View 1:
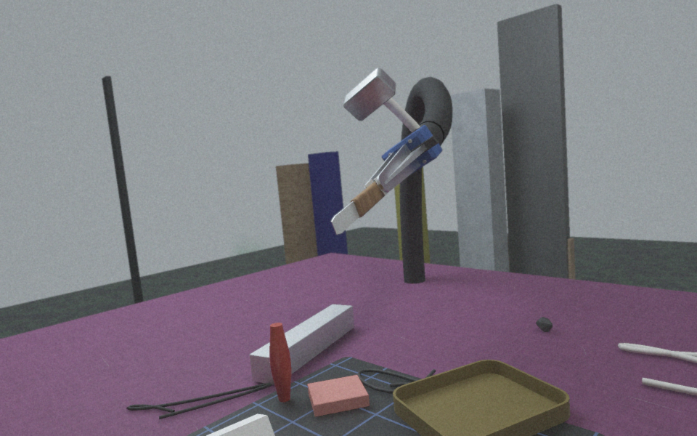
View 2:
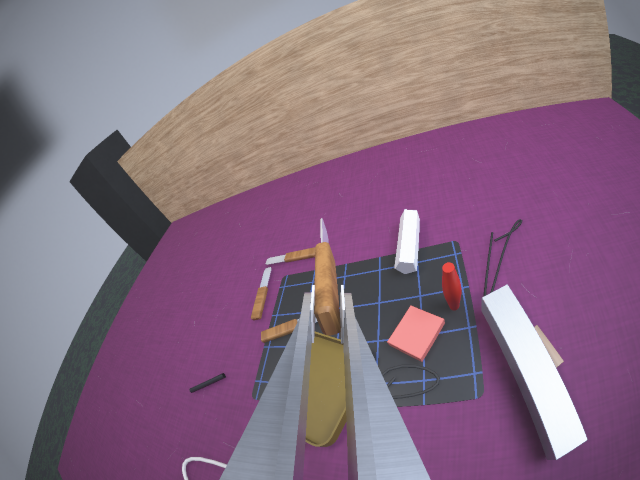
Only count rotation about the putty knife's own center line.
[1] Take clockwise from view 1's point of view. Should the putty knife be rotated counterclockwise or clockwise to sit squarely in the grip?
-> counterclockwise
